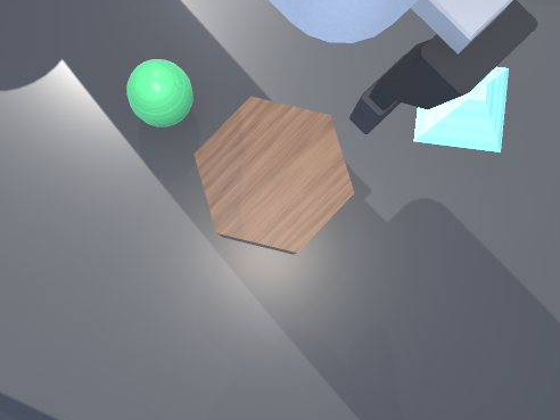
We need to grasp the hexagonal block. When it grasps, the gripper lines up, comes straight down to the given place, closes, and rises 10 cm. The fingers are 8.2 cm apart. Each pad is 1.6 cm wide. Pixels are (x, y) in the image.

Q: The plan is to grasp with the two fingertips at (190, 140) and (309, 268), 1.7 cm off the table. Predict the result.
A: It's held firmly, and lifts cleanly.
